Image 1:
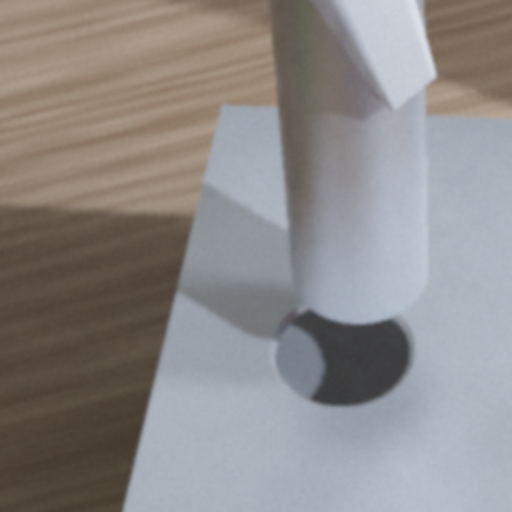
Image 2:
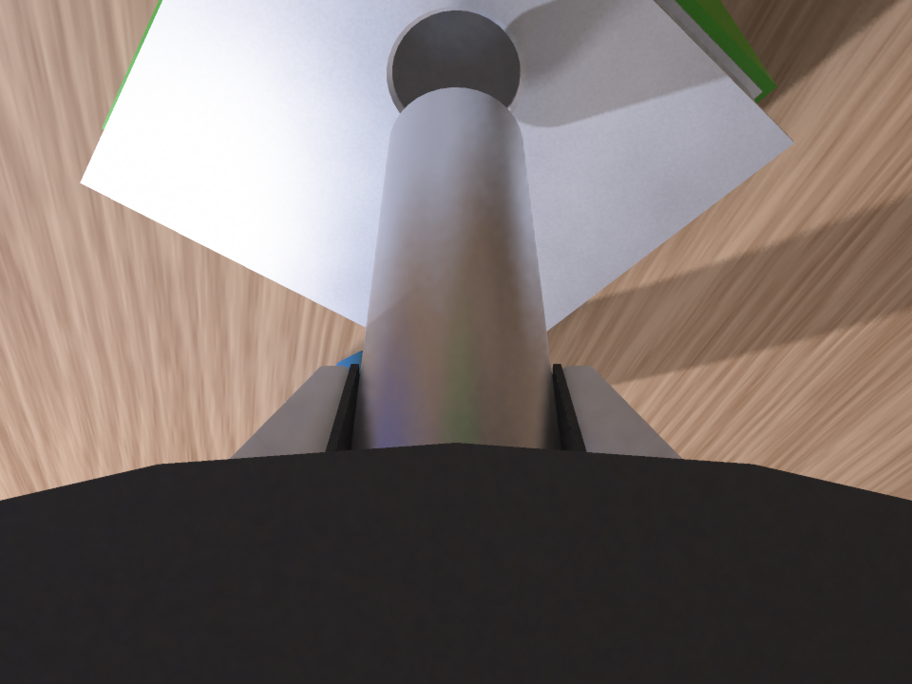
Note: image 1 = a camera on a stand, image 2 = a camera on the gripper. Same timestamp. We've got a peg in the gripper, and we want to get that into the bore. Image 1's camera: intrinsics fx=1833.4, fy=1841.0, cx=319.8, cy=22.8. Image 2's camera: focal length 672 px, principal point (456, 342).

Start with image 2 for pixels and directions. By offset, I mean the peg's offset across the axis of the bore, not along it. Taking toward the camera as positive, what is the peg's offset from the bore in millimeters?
-5.1 mm
